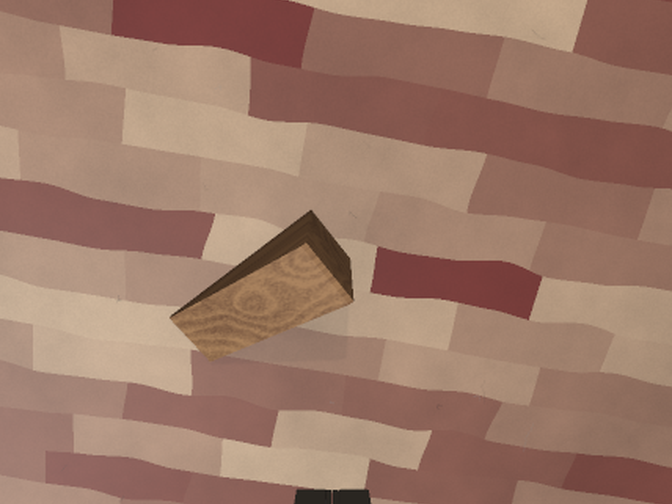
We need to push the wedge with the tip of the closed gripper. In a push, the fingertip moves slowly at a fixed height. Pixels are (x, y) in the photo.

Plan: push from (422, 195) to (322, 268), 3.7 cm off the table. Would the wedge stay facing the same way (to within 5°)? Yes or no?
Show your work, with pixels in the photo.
In the photo, it goes mostly left.
The center of mass is at (276, 285). Projected to the push's height, it's at (270, 307).
The push's line passes through the center of mass.
Pushing left, through the center of mass, slides it with almost no turn.
Answer: Yes
